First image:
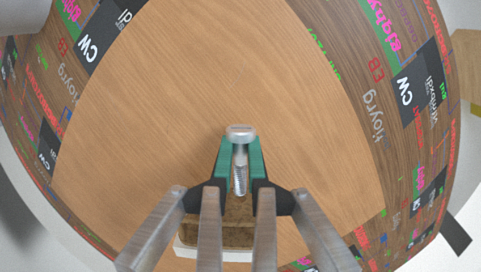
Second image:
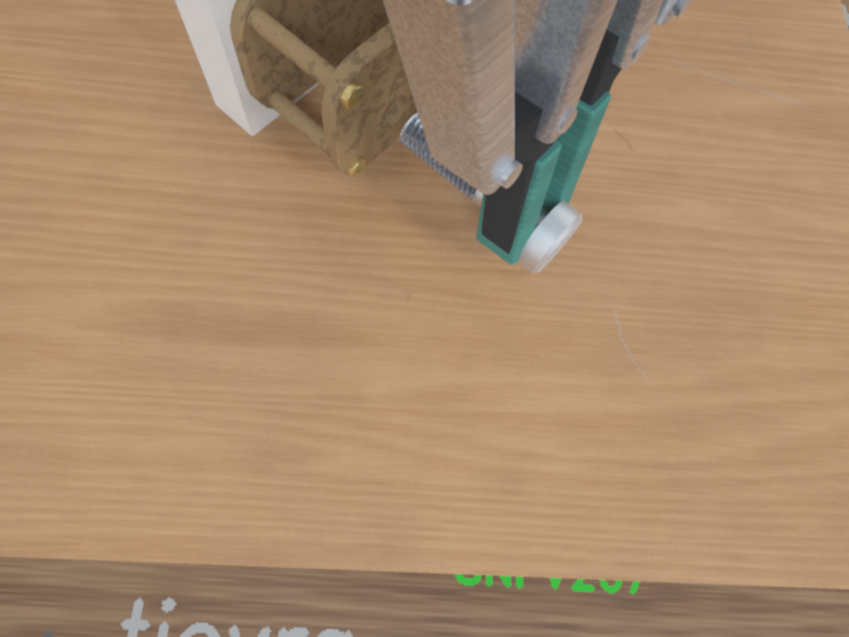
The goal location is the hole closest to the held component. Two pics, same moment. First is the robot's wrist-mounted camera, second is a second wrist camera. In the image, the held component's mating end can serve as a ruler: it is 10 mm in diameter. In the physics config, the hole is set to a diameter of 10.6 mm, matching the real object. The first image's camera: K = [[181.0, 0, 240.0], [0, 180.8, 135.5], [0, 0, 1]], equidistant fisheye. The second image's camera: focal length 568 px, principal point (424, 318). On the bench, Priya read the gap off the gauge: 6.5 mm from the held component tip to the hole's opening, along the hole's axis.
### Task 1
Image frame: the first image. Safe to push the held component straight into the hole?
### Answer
Yes. It's lined up and straight, so push it straight in.
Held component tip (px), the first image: (239, 192)
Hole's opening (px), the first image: (239, 198)
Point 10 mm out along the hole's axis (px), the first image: (239, 188)
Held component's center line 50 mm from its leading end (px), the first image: (240, 129)
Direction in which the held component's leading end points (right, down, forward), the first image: [-0.01, 0.93, 0.38]
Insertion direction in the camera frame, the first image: [-0.01, 0.93, 0.38]
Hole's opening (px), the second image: (393, 112)
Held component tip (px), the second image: (410, 127)
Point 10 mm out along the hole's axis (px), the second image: (421, 134)
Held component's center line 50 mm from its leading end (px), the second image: (556, 243)
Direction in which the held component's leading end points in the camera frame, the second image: [-0.74, -0.65, 0.17]
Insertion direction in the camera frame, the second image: [-0.74, -0.65, 0.17]
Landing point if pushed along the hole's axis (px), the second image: (393, 112)
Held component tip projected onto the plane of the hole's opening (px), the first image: (239, 198)
